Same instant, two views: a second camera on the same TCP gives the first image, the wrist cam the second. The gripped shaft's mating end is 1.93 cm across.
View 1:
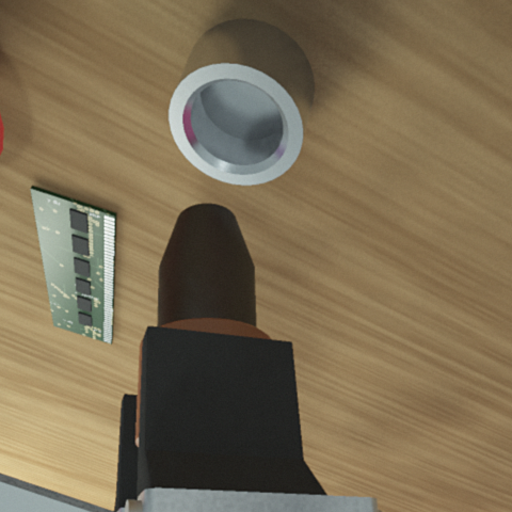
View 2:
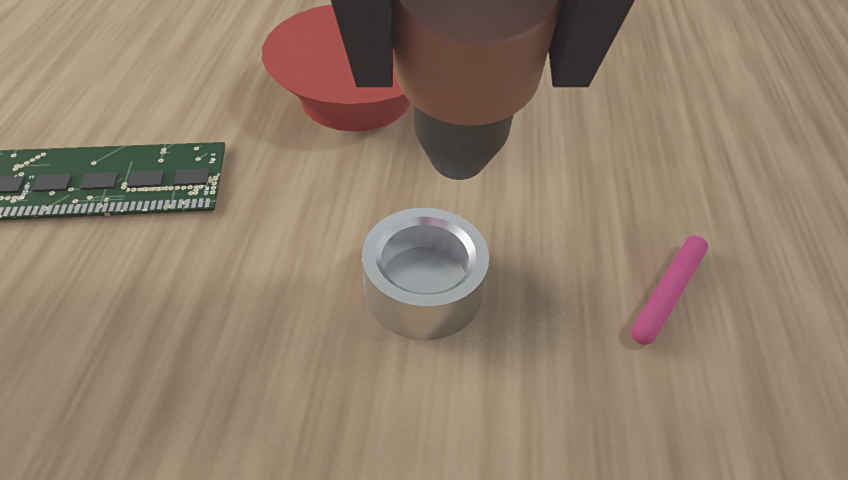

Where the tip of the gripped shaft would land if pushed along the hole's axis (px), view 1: [243, 111]
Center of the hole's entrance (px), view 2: [425, 253]
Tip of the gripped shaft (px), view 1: [206, 222]
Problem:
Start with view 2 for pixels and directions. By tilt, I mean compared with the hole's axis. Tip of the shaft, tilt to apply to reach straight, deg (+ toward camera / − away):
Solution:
16°
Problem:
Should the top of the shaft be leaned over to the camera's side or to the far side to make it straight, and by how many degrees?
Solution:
To the far side, 16 degrees.
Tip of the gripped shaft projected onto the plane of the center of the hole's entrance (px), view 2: [448, 254]
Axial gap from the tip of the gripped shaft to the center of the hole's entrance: 34.1 mm
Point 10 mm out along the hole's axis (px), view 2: [427, 227]
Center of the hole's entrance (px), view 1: [234, 130]
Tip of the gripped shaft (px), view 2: [458, 155]
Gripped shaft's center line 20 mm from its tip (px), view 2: [464, 96]
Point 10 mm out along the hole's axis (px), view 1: [224, 160]
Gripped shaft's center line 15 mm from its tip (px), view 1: [206, 286]
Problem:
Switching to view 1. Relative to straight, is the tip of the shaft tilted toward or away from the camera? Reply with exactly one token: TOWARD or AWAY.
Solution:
TOWARD
